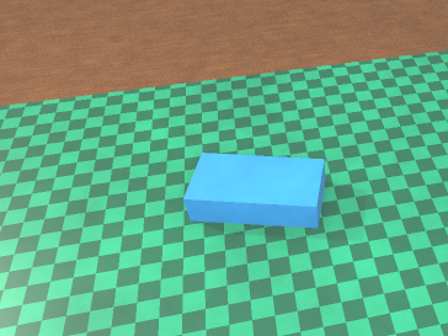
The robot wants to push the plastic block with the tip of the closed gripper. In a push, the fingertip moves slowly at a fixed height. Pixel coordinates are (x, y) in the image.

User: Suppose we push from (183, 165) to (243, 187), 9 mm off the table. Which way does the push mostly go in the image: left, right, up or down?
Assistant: right

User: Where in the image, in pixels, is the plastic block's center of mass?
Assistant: (258, 189)

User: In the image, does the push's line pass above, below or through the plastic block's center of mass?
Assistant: Through it

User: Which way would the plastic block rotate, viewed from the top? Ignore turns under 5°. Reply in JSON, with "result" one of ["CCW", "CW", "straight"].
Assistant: {"result": "straight"}
